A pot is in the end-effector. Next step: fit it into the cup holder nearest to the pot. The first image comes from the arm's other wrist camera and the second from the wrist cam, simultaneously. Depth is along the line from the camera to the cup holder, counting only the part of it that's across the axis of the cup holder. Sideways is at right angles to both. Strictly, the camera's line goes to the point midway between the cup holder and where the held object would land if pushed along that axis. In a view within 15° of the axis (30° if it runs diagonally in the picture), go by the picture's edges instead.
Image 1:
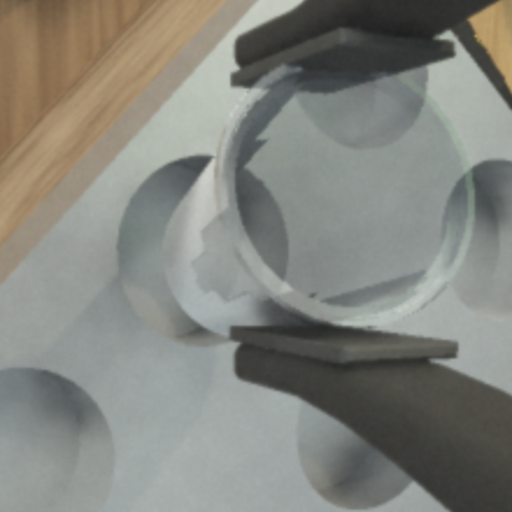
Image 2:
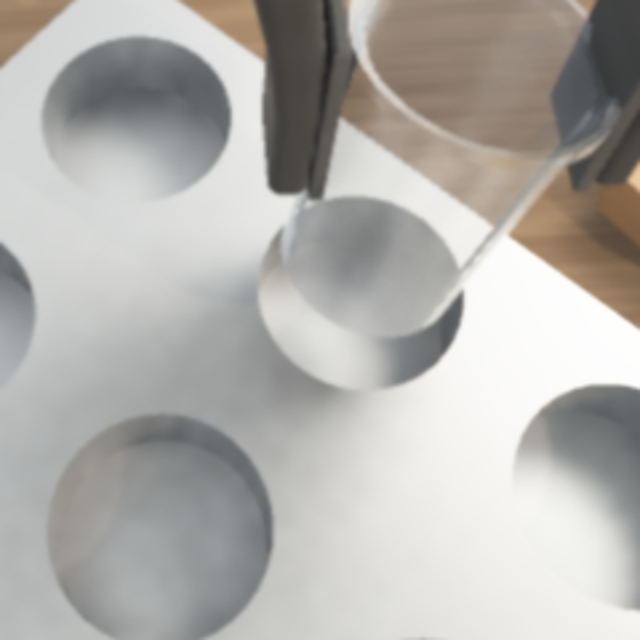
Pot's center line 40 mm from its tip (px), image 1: (337, 195)
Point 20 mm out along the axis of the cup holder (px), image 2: (380, 239)
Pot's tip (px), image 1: (242, 256)
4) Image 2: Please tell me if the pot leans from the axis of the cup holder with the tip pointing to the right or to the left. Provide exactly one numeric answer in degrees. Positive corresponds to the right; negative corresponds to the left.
-5
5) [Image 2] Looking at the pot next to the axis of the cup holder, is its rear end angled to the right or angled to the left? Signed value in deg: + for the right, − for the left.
5
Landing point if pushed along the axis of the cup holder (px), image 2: (356, 289)
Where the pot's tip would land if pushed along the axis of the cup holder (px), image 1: (206, 255)
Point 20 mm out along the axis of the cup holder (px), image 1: (263, 251)
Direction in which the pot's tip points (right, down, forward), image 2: [-0.18, 0.60, 0.78]
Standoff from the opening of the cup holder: 13 mm
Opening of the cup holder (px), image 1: (206, 250)
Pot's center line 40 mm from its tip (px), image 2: (471, 75)
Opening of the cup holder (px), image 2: (361, 289)
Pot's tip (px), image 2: (367, 258)
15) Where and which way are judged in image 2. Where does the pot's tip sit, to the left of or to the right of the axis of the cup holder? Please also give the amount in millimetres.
Left, 1 mm
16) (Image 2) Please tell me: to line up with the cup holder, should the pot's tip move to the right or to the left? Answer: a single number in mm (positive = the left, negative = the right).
-1
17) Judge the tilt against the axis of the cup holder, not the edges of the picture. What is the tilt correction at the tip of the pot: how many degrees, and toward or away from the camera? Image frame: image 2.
15° away from the camera
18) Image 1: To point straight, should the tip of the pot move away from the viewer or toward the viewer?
toward
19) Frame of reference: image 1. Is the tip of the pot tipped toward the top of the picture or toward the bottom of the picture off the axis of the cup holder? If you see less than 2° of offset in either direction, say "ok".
Down
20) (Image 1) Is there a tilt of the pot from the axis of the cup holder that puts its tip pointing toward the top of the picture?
No
